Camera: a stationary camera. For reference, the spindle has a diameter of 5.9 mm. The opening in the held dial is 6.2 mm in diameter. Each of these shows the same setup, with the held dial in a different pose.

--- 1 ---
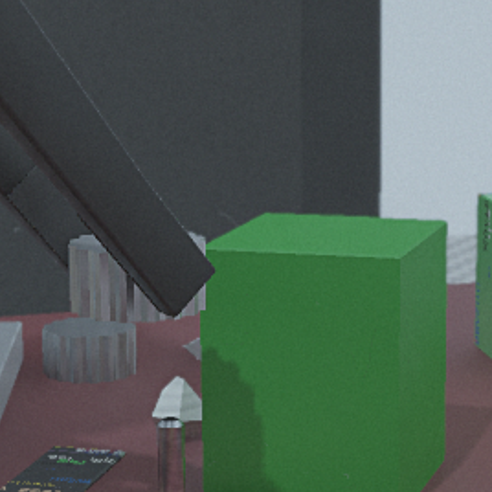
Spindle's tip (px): [170, 419]
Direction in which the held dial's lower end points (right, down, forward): [0.03, 0.98, 0.22]

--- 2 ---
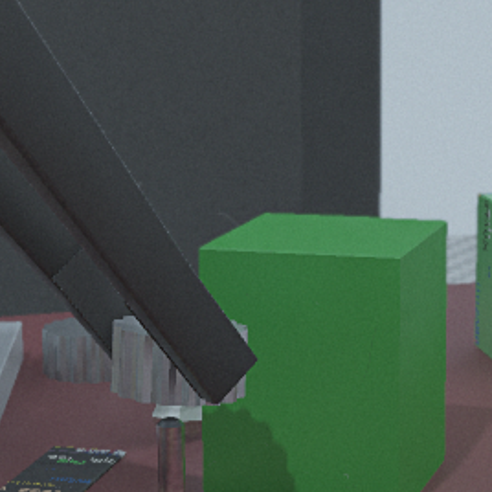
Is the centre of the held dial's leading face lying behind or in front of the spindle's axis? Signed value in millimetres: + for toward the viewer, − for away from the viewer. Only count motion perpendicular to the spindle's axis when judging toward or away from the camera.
-1
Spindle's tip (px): [170, 419]
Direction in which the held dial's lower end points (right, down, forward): [-0.03, 0.98, 0.18]

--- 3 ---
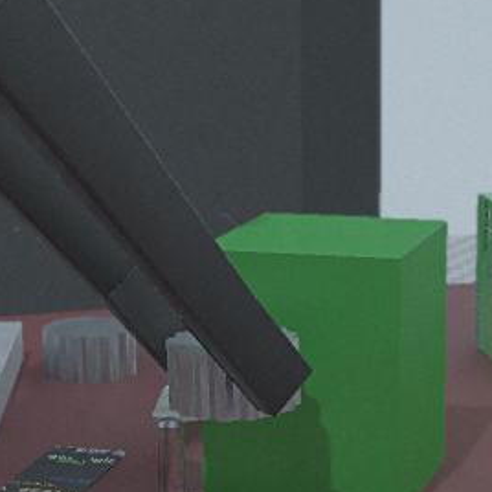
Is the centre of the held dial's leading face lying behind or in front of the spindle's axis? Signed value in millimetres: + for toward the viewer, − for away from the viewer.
-9
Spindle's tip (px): [170, 419]
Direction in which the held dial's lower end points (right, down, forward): [0.06, 0.97, 0.23]

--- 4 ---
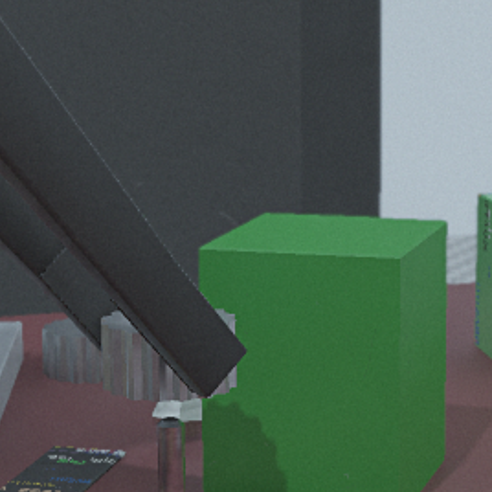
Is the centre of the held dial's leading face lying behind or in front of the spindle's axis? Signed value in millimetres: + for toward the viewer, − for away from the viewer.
-2
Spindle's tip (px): [170, 419]
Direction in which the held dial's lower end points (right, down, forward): [0.03, 0.98, 0.22]

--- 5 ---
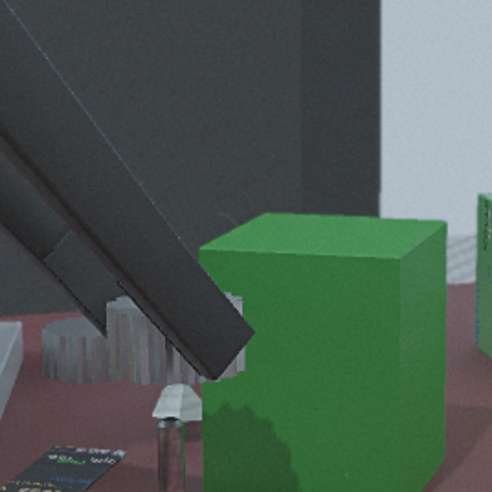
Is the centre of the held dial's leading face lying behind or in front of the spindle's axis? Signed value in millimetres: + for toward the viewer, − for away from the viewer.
+3
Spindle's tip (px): [170, 419]
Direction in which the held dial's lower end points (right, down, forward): [0.05, 0.98, 0.20]
